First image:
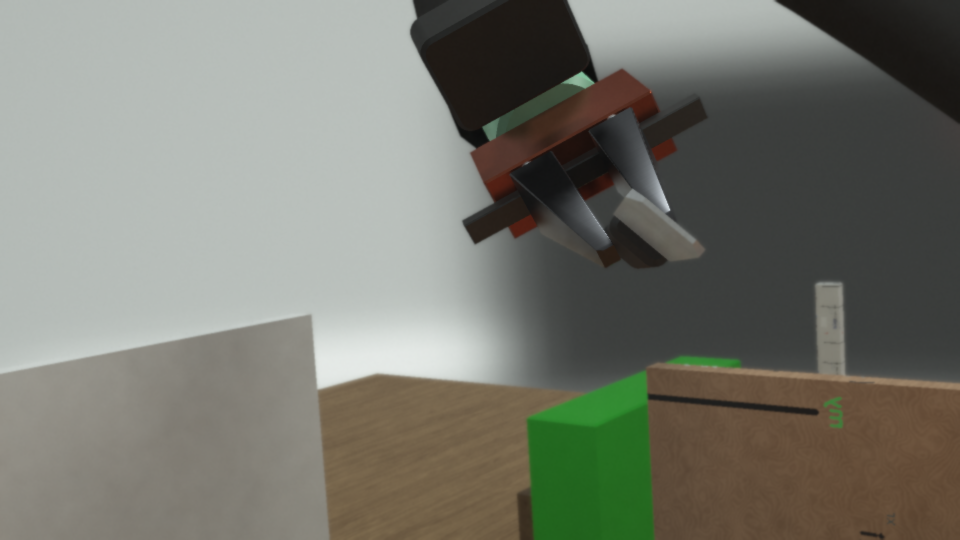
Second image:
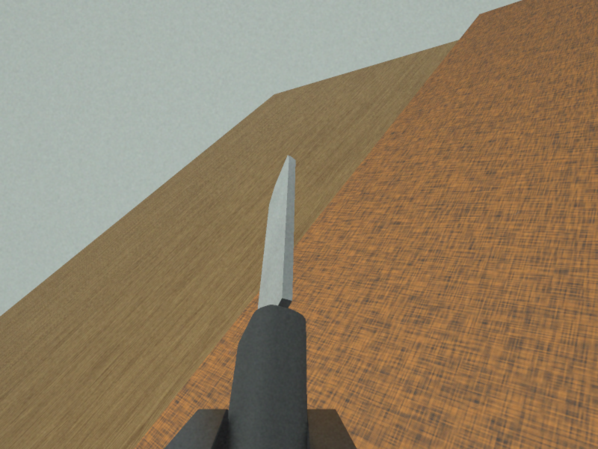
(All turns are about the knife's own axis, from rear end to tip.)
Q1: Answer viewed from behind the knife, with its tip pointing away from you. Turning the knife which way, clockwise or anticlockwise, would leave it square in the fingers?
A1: Anticlockwise
